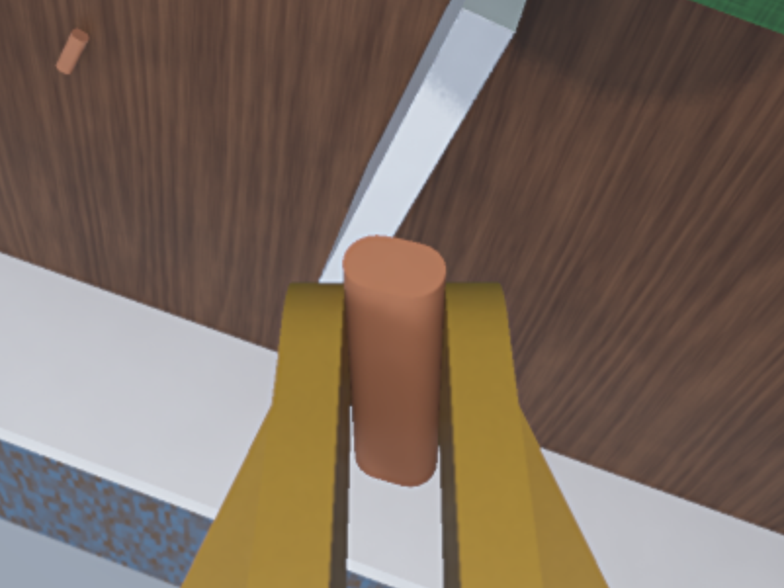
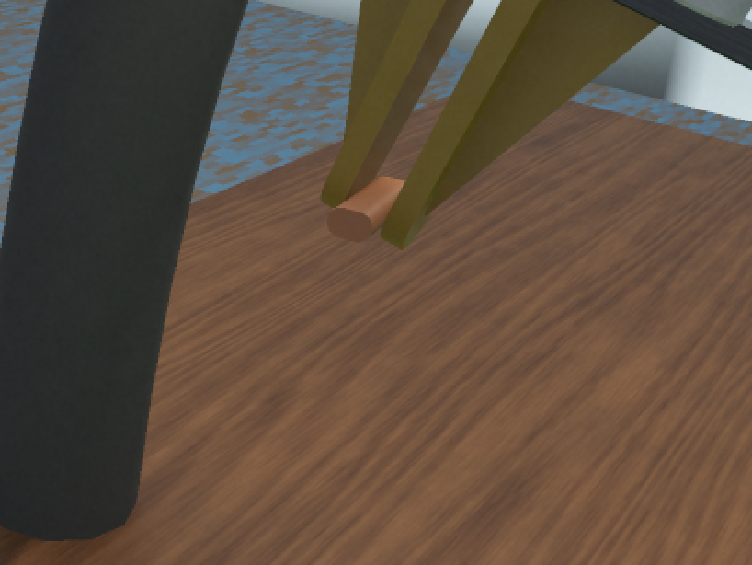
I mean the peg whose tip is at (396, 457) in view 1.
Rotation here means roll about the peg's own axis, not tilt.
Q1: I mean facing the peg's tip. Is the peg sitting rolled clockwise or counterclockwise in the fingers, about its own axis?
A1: counterclockwise
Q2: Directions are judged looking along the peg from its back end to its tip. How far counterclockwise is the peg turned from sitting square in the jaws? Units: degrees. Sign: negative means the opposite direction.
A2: -17
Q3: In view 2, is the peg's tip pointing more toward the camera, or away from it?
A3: toward
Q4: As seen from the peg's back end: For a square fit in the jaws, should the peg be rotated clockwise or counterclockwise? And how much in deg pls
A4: counterclockwise, 17°
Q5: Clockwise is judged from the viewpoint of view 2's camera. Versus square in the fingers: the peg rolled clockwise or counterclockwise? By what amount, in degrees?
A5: counterclockwise, 17°
